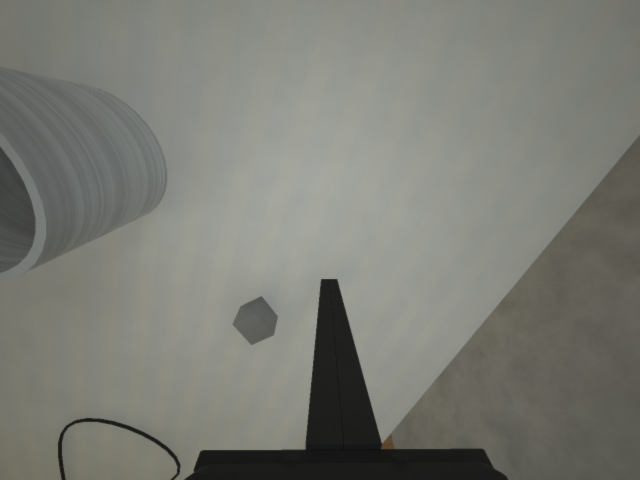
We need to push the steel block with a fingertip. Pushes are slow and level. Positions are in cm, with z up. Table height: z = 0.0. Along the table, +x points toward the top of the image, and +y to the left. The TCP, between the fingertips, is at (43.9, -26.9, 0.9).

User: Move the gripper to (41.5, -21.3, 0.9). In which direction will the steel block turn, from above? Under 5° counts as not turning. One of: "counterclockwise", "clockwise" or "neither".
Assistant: counterclockwise
